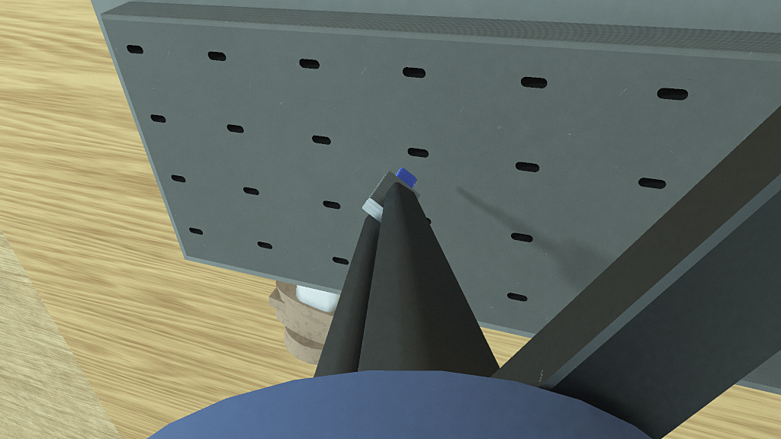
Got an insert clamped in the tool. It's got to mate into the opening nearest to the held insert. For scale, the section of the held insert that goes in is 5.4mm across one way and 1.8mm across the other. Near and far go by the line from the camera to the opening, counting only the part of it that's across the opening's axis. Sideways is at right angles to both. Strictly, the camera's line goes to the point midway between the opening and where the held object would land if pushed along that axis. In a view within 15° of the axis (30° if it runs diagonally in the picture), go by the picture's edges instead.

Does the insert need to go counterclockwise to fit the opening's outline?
Yes
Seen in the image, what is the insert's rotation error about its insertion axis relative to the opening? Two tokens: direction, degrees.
clockwise 36
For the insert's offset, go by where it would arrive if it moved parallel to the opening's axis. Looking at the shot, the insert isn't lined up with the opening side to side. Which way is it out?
Right
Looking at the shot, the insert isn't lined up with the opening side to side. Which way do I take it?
Left
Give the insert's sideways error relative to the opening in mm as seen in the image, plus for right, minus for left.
+1.1 mm
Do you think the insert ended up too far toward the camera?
Yes
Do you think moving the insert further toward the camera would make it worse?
Yes
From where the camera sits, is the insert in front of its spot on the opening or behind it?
in front
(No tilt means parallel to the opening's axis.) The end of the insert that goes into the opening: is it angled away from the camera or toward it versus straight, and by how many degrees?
Away from the camera, 20°
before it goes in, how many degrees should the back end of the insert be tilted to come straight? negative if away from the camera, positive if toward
-20°
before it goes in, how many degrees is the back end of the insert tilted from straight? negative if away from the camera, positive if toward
+20°
